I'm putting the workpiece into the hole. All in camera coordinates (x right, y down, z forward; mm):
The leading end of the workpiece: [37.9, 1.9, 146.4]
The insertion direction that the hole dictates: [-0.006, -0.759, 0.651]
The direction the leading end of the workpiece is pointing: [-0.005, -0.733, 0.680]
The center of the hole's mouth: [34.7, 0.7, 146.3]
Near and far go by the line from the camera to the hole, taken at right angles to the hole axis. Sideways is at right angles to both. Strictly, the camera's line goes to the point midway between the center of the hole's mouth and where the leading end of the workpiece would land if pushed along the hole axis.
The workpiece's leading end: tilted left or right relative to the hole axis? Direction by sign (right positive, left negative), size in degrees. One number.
-1
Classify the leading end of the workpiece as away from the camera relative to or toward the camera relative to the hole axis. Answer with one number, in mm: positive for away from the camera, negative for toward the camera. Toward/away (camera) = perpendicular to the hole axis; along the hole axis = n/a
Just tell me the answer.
+1.8
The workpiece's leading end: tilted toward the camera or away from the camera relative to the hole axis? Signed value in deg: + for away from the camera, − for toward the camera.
+2
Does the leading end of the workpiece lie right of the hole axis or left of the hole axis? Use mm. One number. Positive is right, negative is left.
+2.8
